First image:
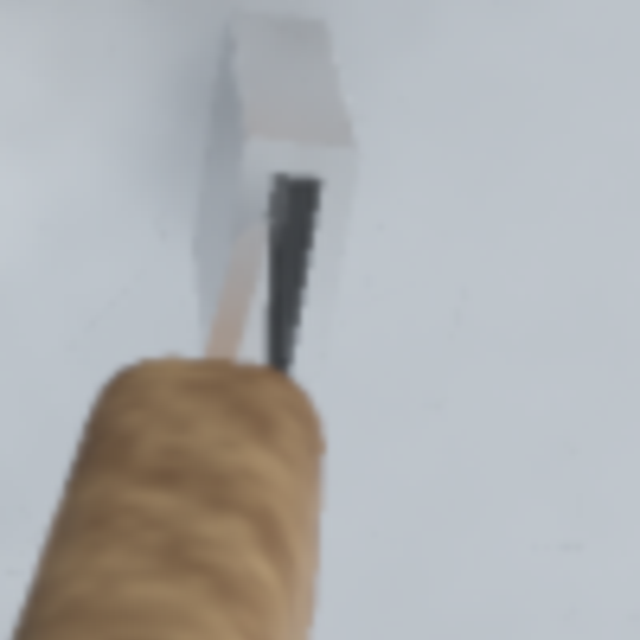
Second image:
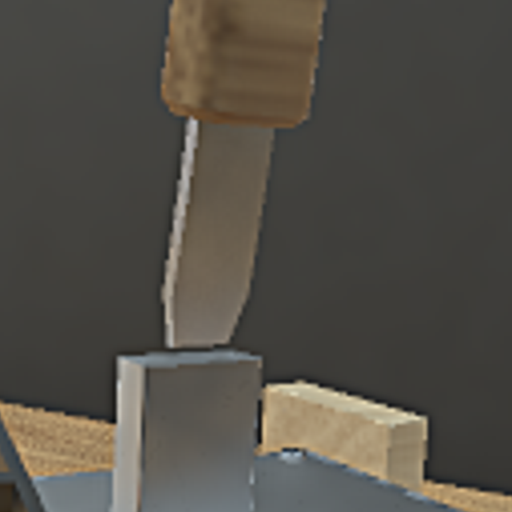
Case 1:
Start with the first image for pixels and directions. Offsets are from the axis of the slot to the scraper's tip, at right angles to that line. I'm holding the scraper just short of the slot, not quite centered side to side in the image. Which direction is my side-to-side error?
Leftward.
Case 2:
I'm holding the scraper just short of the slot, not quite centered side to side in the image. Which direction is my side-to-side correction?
Rightward.
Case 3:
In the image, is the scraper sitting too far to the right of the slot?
No
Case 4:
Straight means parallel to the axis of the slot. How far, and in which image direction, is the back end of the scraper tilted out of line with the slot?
9° to the left
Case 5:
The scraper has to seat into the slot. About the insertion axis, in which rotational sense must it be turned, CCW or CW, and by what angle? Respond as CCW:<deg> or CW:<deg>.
CW:6
